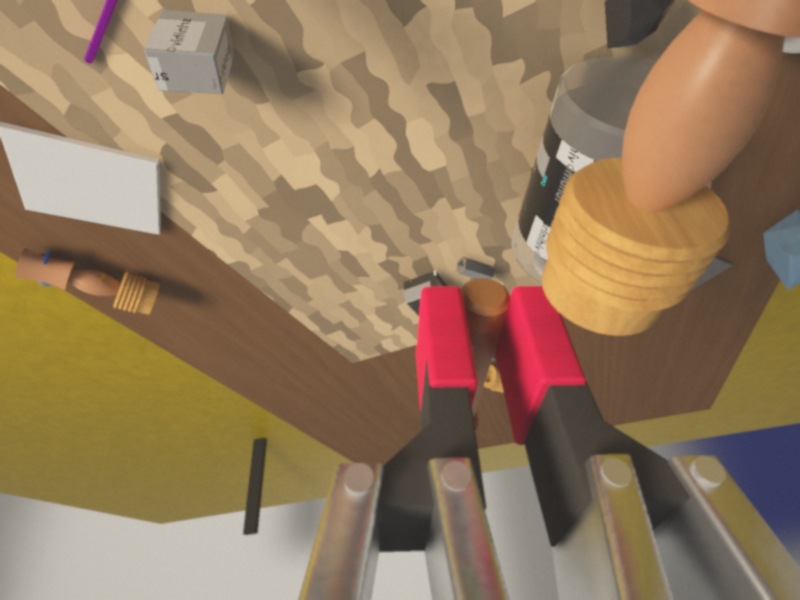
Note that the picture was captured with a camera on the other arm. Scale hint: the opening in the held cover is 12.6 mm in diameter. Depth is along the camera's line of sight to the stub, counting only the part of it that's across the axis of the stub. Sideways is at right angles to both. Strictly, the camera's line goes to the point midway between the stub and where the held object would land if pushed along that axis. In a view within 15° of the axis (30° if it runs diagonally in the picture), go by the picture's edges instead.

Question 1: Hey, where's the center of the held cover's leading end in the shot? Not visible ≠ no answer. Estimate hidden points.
(600, 289)

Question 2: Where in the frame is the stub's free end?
(486, 292)

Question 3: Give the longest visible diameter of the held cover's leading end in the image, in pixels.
124 px

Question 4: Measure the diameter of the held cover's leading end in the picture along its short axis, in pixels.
79 px

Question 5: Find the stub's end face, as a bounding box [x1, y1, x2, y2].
[466, 278, 505, 307]

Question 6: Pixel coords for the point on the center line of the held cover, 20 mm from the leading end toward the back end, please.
(642, 208)

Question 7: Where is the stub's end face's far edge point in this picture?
(492, 279)

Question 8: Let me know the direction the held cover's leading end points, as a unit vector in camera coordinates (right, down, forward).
[-0.03, 0.65, 0.76]

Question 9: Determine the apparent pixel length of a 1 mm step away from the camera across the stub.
3.2

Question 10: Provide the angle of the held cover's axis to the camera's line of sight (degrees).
48°

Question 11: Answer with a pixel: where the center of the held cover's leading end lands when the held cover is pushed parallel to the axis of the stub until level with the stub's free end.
(581, 324)

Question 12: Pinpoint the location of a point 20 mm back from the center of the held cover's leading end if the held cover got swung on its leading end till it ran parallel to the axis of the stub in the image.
(643, 208)
